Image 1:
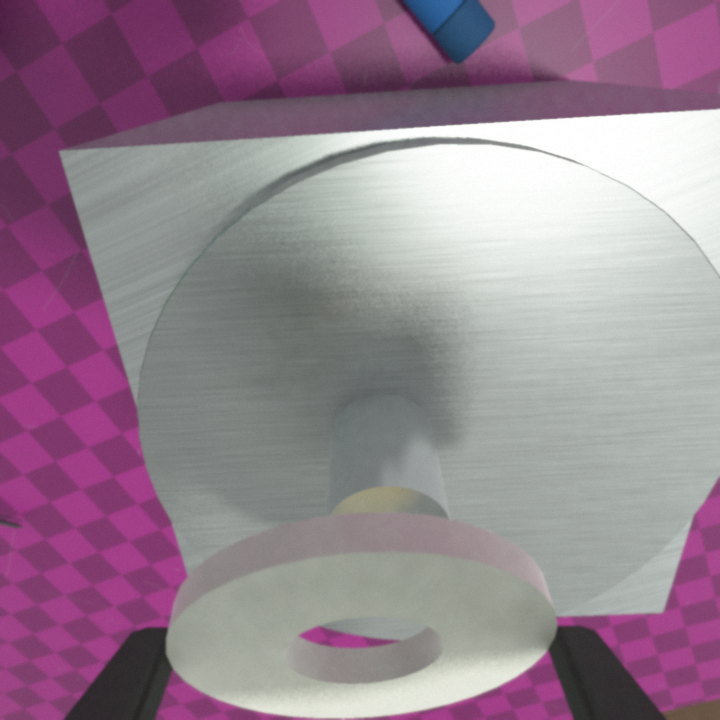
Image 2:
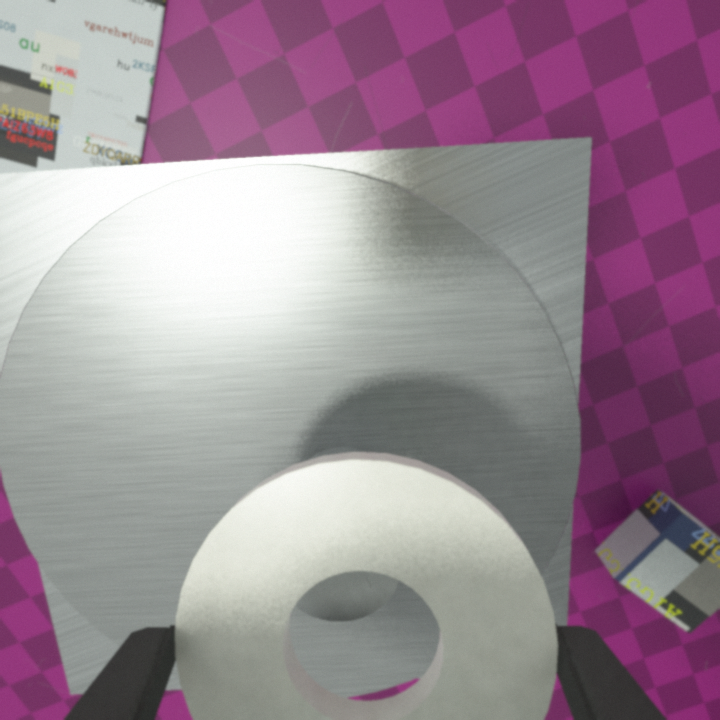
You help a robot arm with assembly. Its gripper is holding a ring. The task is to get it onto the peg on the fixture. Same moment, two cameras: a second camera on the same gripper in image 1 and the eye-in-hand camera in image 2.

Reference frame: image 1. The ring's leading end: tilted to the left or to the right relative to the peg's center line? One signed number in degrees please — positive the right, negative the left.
-3
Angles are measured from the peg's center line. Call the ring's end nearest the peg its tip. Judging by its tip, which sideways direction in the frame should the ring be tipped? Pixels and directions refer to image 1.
Right
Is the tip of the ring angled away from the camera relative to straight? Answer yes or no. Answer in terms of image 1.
no
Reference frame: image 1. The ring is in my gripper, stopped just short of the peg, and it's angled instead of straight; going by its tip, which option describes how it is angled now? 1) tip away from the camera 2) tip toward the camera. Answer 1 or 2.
2
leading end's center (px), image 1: (362, 616)
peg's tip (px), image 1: (387, 535)
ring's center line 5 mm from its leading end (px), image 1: (364, 652)
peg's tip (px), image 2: (338, 569)
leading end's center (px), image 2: (364, 628)
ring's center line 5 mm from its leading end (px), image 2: (362, 648)
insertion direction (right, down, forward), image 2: [0.00, -0.27, 0.96]
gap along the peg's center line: 14.9 mm
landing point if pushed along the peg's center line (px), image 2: (363, 565)
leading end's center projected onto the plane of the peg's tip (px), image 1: (361, 538)
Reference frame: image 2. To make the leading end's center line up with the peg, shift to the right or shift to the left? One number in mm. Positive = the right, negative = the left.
-4.4
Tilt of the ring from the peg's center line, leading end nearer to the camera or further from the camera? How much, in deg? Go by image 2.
12 deg further
